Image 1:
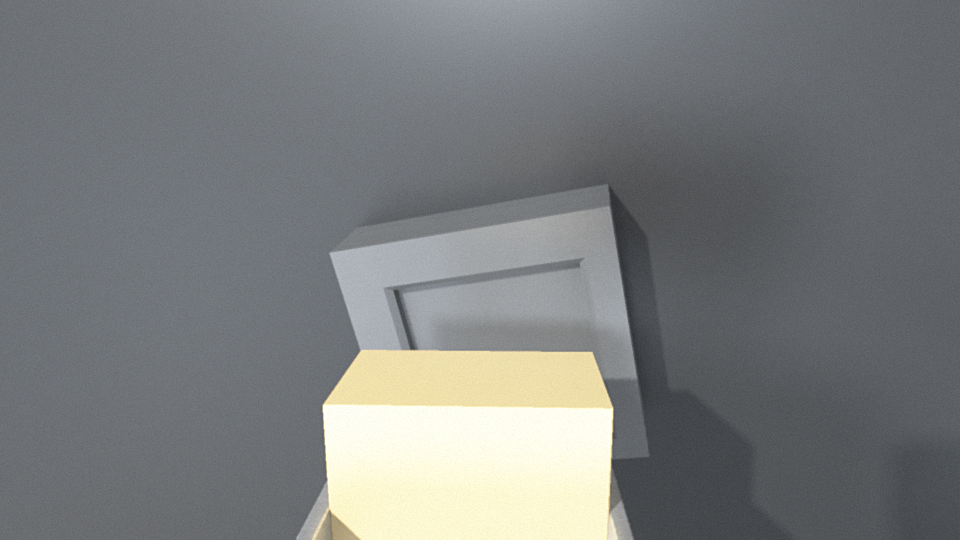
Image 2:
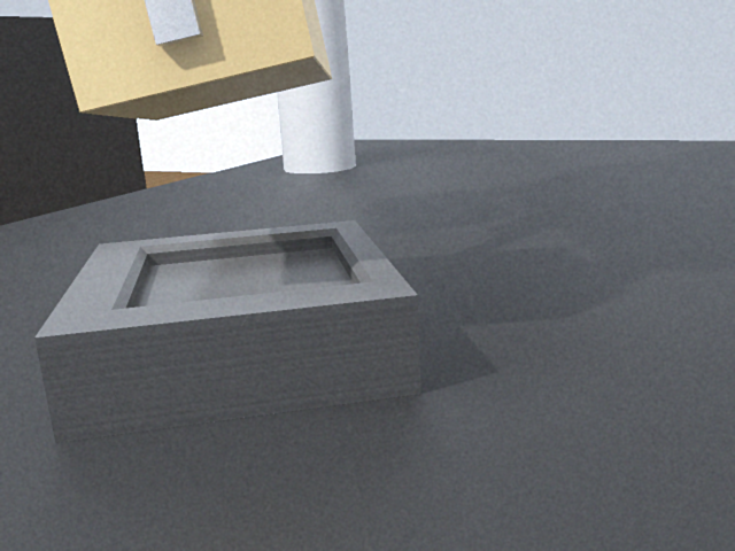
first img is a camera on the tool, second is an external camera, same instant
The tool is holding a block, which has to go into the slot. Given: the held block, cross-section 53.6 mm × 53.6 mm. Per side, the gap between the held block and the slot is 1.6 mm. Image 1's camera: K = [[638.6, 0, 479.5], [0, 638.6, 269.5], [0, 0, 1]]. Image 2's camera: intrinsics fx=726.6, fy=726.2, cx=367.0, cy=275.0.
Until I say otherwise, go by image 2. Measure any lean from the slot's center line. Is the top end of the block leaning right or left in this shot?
Left.
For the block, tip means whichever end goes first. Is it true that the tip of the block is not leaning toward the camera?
No
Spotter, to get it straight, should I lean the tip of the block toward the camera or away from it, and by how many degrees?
Away from the camera, 9°
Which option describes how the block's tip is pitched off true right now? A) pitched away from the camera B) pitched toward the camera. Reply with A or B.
B
